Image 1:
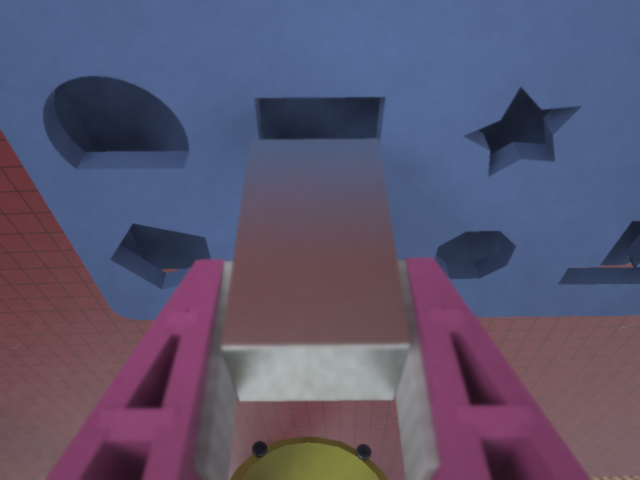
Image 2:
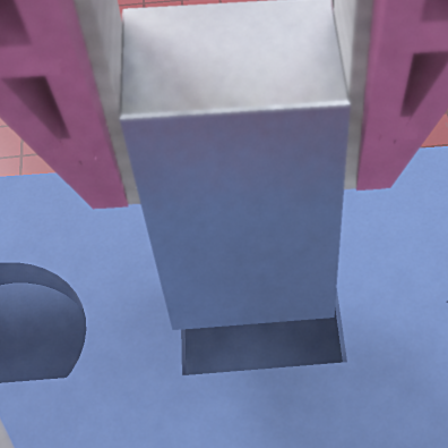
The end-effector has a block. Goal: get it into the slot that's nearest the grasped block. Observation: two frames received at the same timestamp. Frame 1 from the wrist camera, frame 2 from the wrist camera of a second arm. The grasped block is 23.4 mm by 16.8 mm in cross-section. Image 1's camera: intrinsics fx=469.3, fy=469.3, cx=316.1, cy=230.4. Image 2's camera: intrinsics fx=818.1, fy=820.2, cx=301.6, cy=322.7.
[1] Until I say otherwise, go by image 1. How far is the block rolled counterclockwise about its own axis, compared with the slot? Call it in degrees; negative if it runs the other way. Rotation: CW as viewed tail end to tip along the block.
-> 0
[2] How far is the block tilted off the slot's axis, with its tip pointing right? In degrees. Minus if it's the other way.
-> 0
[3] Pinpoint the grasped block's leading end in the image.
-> (314, 173)
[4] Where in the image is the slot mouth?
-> (319, 137)
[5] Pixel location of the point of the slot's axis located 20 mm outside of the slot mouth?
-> (321, 204)
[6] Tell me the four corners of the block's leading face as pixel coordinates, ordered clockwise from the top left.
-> (249, 138), (378, 137), (370, 203), (258, 204)
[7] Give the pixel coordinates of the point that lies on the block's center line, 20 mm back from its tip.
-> (315, 252)
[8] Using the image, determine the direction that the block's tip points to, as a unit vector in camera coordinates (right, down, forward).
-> [-0.01, -0.75, 0.66]
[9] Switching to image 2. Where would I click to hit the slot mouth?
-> (260, 316)
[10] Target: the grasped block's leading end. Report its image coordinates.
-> (250, 276)
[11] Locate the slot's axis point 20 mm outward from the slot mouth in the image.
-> (255, 241)
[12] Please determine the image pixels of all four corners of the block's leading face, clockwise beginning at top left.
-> (171, 237), (321, 226), (334, 318), (172, 331)
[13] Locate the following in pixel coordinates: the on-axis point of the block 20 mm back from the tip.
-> (242, 188)
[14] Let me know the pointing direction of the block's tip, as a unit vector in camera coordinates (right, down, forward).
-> [-0.01, 0.52, 0.85]
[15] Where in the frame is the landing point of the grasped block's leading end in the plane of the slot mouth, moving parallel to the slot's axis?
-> (253, 317)
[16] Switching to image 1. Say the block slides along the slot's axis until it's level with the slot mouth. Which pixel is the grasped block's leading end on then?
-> (314, 137)
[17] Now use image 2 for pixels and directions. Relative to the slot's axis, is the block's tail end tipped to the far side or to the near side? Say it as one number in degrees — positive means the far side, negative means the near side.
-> 0
